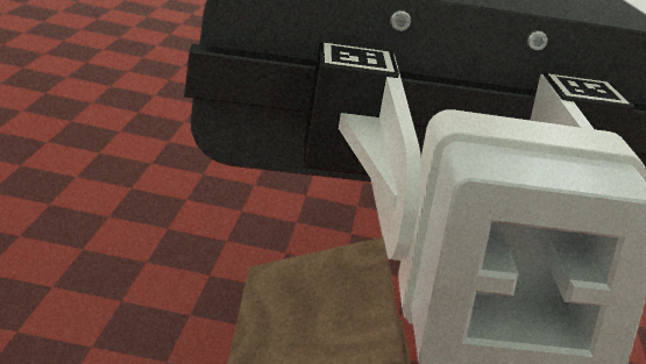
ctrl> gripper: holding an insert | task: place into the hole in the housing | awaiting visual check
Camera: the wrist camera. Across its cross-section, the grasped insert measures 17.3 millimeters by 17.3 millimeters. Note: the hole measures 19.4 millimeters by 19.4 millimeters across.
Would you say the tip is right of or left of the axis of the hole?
Left
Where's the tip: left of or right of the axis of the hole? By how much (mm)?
Left, 29 mm
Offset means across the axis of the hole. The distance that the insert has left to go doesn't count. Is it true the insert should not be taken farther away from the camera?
No
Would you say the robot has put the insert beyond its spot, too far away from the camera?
No
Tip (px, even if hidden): [330, 308]
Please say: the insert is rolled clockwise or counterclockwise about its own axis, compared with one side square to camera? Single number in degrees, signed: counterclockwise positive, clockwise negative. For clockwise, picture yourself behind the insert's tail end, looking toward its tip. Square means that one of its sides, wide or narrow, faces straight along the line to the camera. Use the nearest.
13
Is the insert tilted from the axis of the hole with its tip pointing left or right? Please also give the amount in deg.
Left, 2°
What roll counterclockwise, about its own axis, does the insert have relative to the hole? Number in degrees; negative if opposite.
21
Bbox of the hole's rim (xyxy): [469, 224, 616, 352]
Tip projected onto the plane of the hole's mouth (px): [332, 261]
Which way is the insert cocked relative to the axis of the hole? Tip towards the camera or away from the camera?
Away
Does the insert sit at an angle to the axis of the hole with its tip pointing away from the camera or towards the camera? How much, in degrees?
Away, 4°
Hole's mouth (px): [542, 290]
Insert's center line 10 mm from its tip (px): [330, 351]
